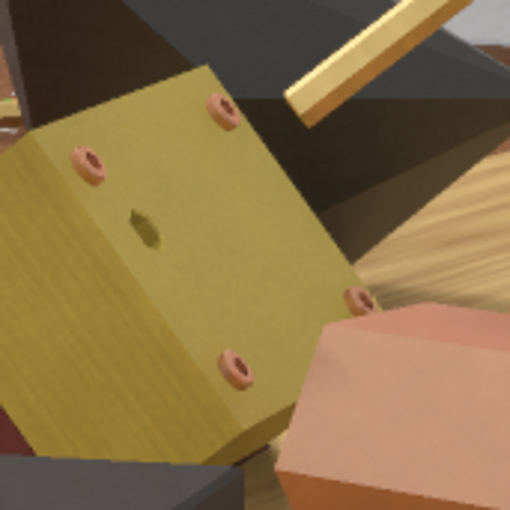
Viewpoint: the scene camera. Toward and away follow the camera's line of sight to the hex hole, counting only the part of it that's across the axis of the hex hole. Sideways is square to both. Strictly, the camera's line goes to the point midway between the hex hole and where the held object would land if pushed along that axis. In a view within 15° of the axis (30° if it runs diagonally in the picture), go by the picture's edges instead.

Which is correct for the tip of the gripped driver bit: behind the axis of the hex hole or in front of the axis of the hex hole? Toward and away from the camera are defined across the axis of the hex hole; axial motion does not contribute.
in front
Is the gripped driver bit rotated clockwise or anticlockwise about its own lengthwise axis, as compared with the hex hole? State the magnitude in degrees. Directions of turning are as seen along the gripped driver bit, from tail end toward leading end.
Unclear from this view: probably between 26 degrees clockwise and 6 degrees anticlockwise. I'd look again from closer, or from another side.
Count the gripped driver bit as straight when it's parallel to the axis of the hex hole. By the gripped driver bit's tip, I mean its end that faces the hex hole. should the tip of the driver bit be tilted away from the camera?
yes
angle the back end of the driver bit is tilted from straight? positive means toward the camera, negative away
-16°
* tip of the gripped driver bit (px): (296, 110)
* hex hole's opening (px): (147, 230)
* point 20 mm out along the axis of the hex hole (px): (296, 112)
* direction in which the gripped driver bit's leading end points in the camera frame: [-0.79, 0.59, 0.17]
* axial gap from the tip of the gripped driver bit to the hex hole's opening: 21.2 mm
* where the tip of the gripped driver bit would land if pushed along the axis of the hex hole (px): (136, 236)
